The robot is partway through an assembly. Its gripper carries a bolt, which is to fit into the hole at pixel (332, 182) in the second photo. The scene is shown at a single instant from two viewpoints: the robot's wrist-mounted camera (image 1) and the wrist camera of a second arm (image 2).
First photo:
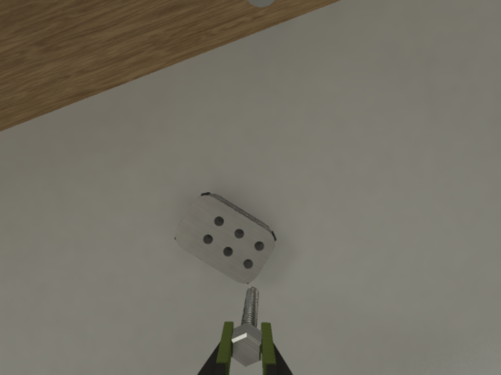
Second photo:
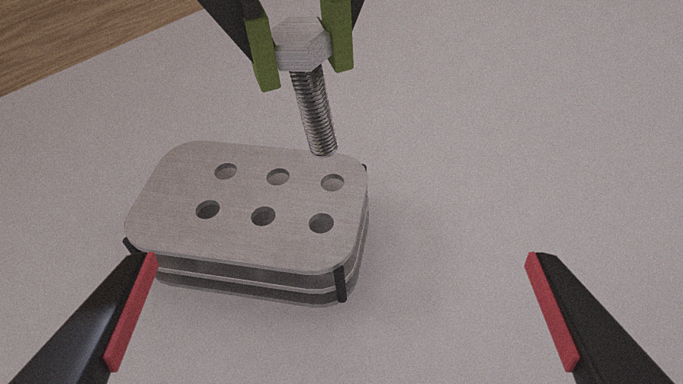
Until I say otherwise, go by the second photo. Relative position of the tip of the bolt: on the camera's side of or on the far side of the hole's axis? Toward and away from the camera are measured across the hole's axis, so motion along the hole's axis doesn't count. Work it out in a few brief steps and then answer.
The second photo: leading end at [324, 148], hole at [332, 182]
The first photo: leading end at [252, 292], hole at [259, 246]
Let g be the gap along the axis, d the offset away from the second photo's camera, and s the offset to the right in the second photo
s ≈ -2.0 mm
In the second photo it looks 14.2 mm out along the axis: 0.67 g + 0.74 d = 14.2
In the first photo it looks 40.2 mm out along the axis: 0.37 g - 0.87 d + 0.34 s = 40.2
Solving: g = 49.7 mm, d = -25.8 mm
Answer: camera's side

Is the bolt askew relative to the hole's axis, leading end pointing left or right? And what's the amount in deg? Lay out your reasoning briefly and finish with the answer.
Leading end at [324, 148]
50 mm back along its center line: [299, 43]
If it were straight, that would be at [310, 39]
The difference has a component of 11.8 px left
At about 3.03 px/mm, that's 11.8 / 3.03 = 3.9 mm
Its rear end leans asin(3.9 / 50) = 4° that way, so its leading end points right
Answer: 4° right

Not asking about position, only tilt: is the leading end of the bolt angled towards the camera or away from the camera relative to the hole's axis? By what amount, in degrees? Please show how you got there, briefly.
If it were straight, the bolt would be seen about 46° from end-on
It's seen about 45° from end-on
Its rear end leans 46 - 45 = 1° towards the camera, so its leading end points away from the camera
Answer: 1° away
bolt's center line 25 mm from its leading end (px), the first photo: [250, 313]
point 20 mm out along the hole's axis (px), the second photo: [329, 155]
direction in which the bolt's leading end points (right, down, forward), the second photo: [0.14, 0.63, 0.77]
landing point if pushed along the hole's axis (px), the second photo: [333, 222]
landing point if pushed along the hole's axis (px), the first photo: [252, 265]
